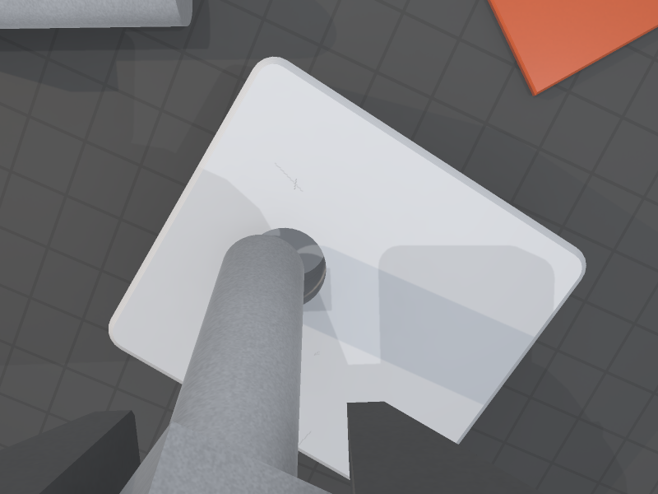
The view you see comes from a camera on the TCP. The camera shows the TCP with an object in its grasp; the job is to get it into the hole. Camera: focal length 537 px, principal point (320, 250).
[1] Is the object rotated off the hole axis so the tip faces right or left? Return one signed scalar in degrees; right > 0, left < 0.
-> -1
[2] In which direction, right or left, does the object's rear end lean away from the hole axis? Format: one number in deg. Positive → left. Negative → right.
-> -1
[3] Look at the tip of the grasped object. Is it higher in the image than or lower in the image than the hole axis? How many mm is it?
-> 0.2 mm higher
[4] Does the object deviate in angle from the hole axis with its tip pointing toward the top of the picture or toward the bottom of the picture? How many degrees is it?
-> 15° up
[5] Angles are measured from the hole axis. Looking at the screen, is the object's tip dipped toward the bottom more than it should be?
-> No
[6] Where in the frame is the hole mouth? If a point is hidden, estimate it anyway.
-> (284, 268)
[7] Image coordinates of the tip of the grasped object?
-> (263, 271)
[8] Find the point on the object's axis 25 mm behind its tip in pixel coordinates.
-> (251, 337)
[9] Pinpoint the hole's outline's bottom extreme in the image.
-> (285, 308)
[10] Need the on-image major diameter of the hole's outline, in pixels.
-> 83
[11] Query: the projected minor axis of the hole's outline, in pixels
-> 80
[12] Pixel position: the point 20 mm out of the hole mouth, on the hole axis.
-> (276, 292)
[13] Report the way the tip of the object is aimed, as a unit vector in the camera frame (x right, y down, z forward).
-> [-0.01, -0.45, 0.89]
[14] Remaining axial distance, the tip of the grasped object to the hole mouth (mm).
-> Unclear when looking along the axis: probably 1 to 14 mm. A look from the side would settle it.
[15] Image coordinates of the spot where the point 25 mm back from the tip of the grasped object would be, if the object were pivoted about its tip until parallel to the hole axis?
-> (246, 304)
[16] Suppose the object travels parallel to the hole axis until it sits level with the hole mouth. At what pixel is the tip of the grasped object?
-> (265, 267)
